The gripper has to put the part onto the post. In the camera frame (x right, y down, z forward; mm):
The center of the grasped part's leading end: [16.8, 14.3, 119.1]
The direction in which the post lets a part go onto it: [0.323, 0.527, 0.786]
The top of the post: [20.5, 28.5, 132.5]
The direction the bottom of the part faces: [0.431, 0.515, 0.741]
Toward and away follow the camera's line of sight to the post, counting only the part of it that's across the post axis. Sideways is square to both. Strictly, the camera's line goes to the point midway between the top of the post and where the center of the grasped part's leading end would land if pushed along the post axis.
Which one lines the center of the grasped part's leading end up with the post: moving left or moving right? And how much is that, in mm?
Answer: Left, 4 mm

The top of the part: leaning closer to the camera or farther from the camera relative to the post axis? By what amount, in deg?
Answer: Farther, 3°

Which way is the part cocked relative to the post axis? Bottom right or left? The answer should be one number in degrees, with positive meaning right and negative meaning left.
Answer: 6

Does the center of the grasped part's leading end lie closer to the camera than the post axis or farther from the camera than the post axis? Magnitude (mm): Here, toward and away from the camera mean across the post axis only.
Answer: Farther, 3 mm
